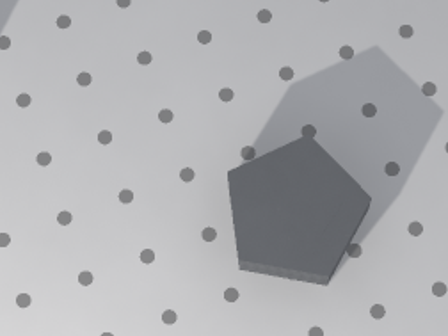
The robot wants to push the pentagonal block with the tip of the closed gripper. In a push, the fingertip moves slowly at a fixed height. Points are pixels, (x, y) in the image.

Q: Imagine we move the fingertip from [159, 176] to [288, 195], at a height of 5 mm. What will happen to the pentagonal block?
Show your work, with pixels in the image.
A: In the image, it goes mostly right.
The center of mass is at [294, 213].
The push's line passes above the center of mass.
Pushing right, above the center of mass, turns it clockwise.
Answer: It slides, and turns clockwise by about 25° (seen from above).
